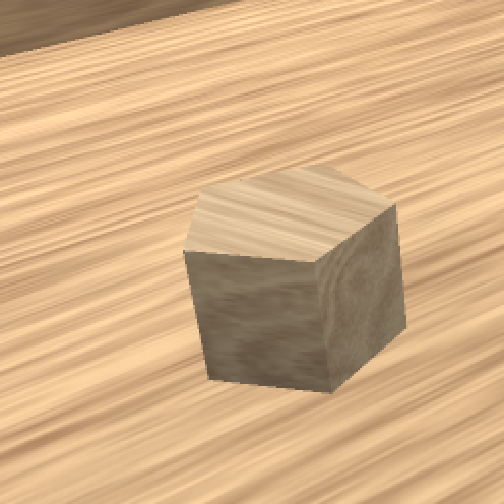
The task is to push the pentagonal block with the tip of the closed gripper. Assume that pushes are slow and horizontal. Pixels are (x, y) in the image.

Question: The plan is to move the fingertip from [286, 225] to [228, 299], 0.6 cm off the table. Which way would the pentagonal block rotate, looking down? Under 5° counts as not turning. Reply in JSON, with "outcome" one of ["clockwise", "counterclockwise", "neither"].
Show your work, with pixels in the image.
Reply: In the image, it goes mostly down.
The center of mass is at [293, 275]. Projected to the push's height, it's at [299, 317].
The push's line passes left of the center of mass.
Pushing down, left of the center of mass, turns it counterclockwise.
Answer: {"outcome": "counterclockwise"}
